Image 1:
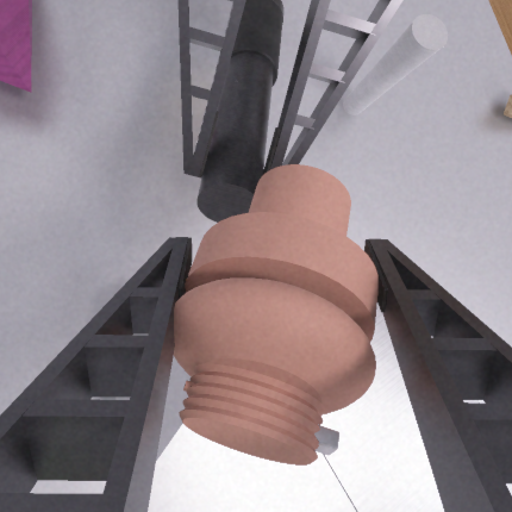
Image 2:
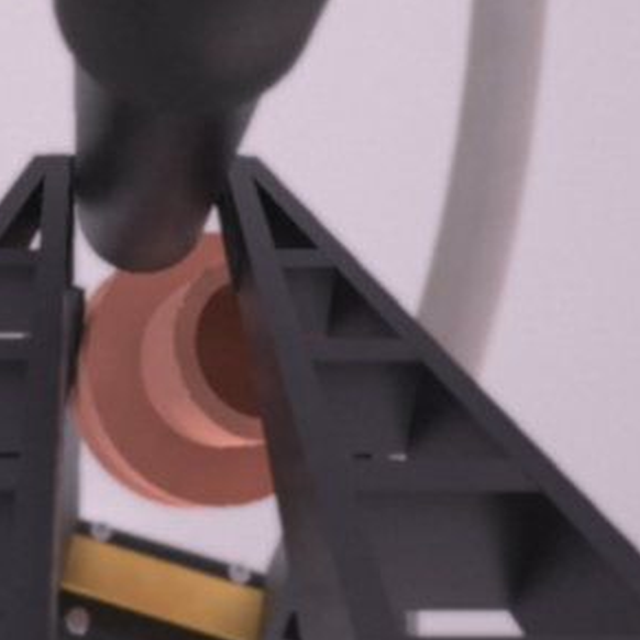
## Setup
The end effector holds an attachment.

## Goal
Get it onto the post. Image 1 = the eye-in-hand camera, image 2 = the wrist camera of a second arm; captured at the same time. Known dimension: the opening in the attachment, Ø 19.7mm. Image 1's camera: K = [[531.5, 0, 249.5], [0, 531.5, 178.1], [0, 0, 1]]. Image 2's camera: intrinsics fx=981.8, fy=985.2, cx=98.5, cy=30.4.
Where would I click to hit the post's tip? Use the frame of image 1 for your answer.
(228, 205)
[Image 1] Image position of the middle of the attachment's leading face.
(303, 198)
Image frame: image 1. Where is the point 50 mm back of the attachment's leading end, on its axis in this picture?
(262, 375)
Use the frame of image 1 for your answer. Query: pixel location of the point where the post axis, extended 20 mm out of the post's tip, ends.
(219, 261)
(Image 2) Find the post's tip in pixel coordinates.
(141, 208)
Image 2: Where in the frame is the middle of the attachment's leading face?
(261, 345)
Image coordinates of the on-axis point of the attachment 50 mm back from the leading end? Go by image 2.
(180, 375)
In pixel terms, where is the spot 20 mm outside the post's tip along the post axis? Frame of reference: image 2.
(135, 241)
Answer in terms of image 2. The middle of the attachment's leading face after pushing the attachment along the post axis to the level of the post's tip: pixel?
(269, 338)
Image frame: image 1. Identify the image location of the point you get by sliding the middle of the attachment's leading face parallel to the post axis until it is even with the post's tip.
(303, 181)
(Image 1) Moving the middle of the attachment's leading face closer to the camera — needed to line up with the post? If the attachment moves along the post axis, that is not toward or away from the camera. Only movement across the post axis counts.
no
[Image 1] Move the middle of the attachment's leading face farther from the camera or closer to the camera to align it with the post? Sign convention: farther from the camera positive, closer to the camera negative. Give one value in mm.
13.7
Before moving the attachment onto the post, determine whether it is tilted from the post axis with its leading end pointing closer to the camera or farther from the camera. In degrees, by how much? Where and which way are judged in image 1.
0 degrees
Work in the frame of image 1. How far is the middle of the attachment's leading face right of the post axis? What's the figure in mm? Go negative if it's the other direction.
20.9
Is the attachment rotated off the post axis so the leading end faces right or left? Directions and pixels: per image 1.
right
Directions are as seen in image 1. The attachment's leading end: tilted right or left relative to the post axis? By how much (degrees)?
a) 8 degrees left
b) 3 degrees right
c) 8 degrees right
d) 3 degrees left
c
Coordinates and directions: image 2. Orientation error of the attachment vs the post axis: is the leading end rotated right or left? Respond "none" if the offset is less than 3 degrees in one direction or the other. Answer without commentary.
right
